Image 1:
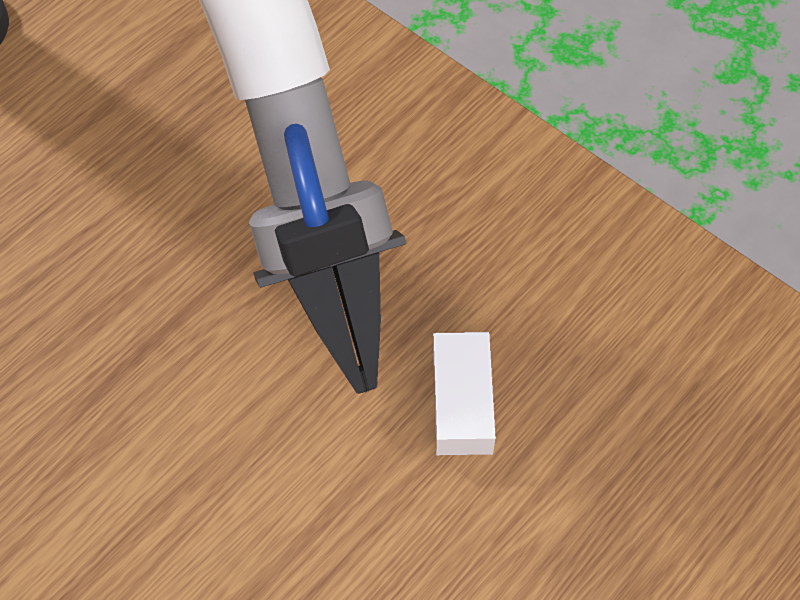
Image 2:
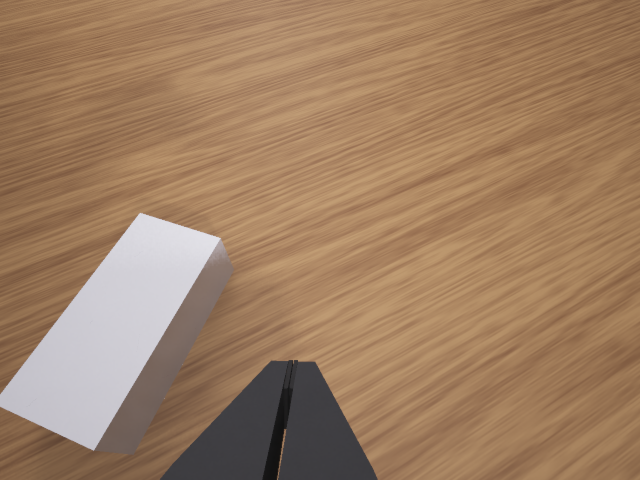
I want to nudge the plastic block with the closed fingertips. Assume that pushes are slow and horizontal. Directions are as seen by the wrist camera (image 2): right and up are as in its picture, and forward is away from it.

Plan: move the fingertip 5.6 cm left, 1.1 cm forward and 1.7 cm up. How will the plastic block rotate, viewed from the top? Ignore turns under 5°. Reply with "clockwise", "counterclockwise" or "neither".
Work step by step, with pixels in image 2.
The push goes from (293, 378) to (136, 319).
In image 2, it goes mostly left.
The center of mass is at (137, 323). Projected to the push's height, it's at (126, 315).
The push's line passes through the center of mass.
Pushing left, through the center of mass, slides it with almost no turn.
Answer: neither

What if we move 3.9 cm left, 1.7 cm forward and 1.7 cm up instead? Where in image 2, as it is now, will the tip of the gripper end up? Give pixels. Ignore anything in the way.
(191, 315)

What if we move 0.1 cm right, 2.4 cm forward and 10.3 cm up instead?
(301, 86)
